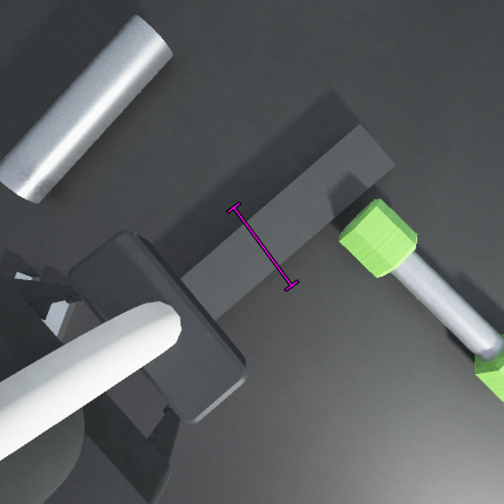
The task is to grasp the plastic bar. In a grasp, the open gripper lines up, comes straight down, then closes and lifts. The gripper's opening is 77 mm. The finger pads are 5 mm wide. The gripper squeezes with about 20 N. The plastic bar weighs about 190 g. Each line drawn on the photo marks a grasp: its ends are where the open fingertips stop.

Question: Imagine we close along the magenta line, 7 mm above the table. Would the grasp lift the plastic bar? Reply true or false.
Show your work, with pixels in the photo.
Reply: Open fingertips: [233, 207] and [291, 285]
Way in: clear.
The fingers overlap it by 14 mm from their tips.
Width at the pads: 41 mm
Once gripped, the pads press on it about 5° from head-on.
Weight: about 190 g
Center of mass: [259, 247], 3 mm horizontally from the middle of where it's gripped
The pads can hold that.
Answer: true
